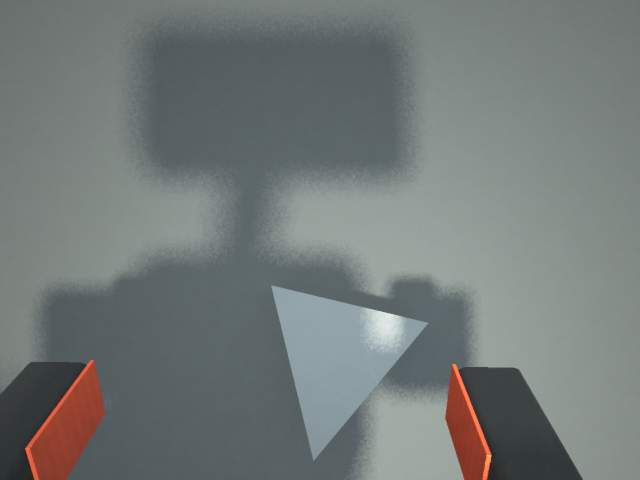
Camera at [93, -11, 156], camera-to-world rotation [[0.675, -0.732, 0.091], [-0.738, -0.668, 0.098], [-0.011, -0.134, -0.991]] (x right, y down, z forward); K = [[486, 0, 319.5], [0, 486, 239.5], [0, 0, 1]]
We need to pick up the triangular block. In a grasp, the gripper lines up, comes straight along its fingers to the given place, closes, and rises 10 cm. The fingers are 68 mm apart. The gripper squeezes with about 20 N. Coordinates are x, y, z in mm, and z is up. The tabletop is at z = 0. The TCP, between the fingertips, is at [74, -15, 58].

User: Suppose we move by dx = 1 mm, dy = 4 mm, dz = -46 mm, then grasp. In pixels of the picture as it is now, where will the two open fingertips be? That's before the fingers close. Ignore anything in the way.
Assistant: [166, 346] and [399, 349]

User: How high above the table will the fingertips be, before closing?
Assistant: 12 mm

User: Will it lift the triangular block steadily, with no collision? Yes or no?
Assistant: No

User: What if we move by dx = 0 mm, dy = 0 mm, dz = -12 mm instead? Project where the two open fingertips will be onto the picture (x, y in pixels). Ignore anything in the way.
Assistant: [125, 378] and [434, 381]

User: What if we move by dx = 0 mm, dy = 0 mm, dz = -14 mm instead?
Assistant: [128, 376] and [432, 380]
